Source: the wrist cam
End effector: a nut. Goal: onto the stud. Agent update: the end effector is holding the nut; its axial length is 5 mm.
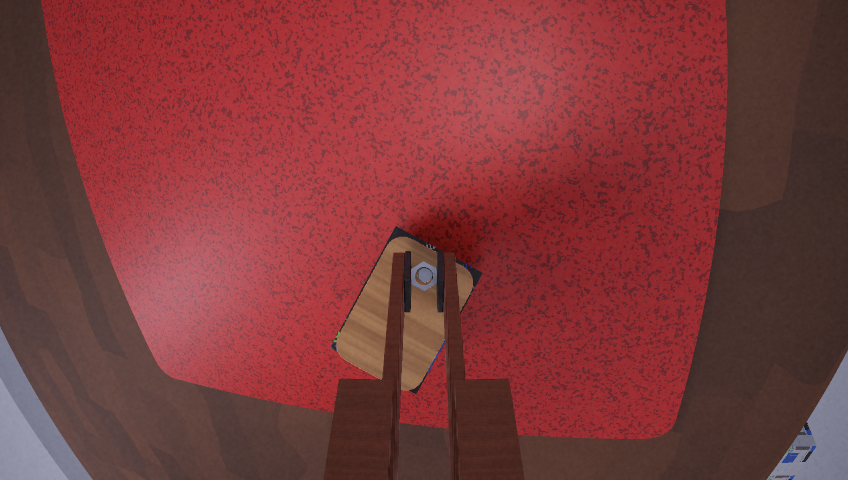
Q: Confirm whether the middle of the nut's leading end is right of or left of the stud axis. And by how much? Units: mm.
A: 0.5 mm left

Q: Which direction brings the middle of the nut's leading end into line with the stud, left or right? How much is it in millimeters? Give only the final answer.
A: 0.5 mm right

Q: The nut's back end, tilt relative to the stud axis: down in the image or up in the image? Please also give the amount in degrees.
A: 4° up

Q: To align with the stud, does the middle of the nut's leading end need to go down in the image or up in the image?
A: Up
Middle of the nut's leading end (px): [423, 276]
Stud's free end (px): [425, 274]
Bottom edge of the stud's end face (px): [425, 282]
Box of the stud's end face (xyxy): [417, 267, 432, 282]
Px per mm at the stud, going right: 2.6
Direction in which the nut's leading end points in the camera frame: [-0.01, 0.14, 0.99]
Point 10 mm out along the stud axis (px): [425, 274]

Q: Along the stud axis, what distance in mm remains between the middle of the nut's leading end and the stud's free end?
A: Can't tell exactly when looking along the axis: about 0 to 13 mm. A look from the side would settle it.
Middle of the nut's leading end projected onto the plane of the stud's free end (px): [423, 276]
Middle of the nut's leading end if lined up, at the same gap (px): [425, 274]
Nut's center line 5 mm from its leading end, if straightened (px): [423, 277]
